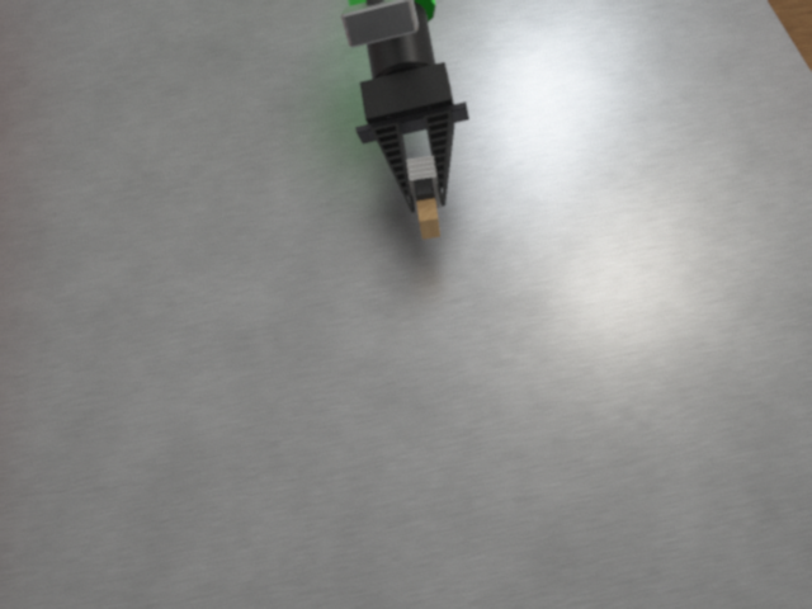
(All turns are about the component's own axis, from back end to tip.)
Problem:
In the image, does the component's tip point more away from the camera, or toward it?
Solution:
toward
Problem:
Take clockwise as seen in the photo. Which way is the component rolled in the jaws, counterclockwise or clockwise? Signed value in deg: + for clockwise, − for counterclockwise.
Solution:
6
